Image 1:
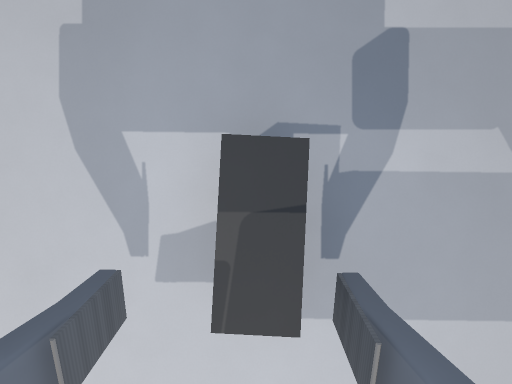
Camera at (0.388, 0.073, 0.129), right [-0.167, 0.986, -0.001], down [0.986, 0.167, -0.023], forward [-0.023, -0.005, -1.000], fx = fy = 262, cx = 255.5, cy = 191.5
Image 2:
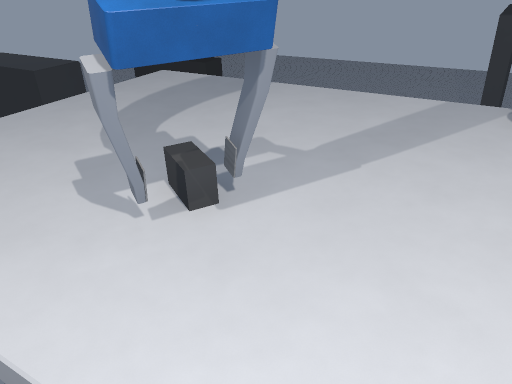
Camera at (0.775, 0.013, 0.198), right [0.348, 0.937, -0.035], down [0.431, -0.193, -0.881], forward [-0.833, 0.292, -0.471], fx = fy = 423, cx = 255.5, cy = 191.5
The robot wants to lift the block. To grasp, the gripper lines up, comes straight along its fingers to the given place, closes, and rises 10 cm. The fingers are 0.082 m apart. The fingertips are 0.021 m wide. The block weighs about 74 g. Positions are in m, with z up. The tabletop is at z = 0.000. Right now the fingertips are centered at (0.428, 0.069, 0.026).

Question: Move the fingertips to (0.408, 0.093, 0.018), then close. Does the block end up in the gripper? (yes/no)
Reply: yes

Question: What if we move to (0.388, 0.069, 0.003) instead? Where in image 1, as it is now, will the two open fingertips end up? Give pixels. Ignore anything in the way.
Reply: (163, 194) and (333, 196)
